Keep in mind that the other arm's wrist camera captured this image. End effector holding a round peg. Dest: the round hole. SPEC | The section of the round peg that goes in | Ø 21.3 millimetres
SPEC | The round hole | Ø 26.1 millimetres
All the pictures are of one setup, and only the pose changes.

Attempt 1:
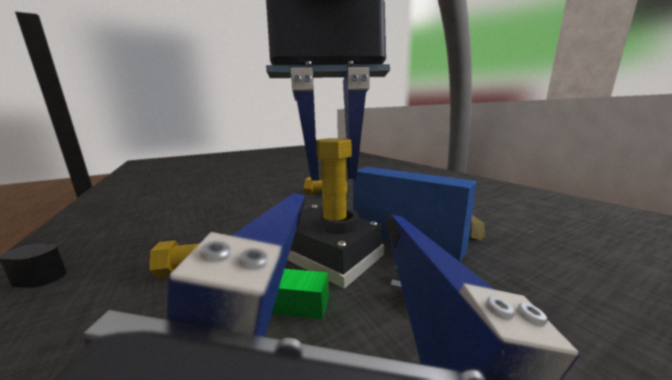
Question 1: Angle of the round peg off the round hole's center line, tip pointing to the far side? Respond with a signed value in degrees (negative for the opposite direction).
0.0
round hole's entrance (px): (339, 215)
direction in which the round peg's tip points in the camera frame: [0.02, 0.96, 0.29]
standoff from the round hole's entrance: 0 mm

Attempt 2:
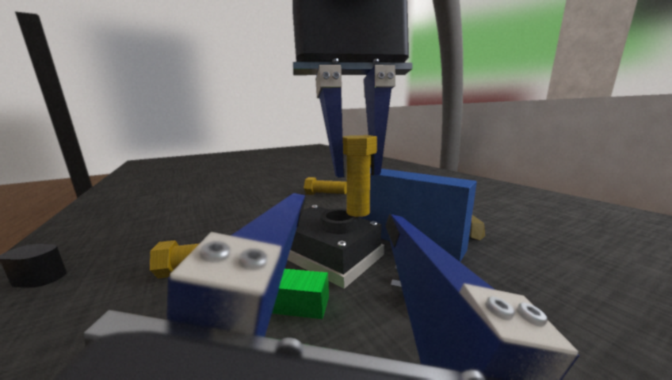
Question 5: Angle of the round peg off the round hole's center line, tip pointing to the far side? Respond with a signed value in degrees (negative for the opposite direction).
0.0
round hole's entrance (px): (339, 215)
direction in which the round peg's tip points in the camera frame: [0.02, 0.96, 0.29]
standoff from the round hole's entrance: 2 mm
